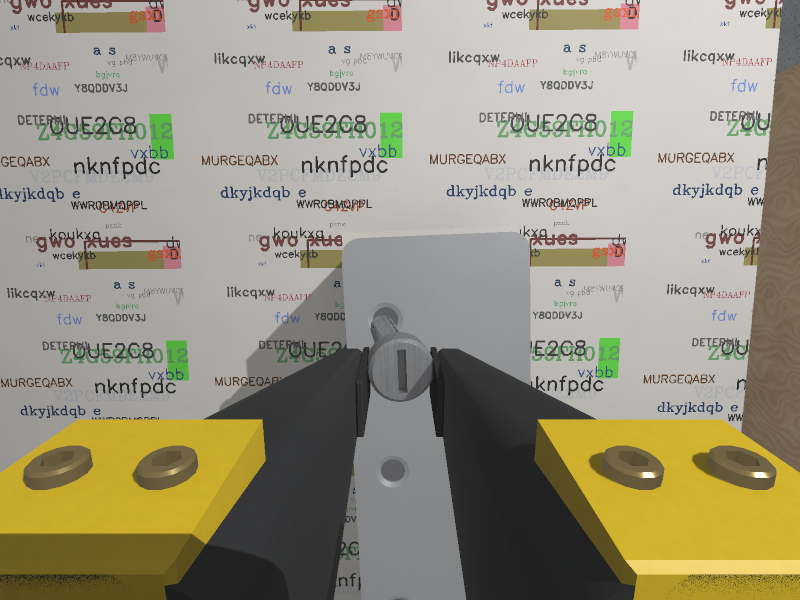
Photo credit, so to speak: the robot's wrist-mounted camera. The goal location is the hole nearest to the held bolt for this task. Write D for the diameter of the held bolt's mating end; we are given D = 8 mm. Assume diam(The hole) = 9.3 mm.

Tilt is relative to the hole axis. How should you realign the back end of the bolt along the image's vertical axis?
Tilt it up

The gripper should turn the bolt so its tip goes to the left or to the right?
So the tip goes to the right.

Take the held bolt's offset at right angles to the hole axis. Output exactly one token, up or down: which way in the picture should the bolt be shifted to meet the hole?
down
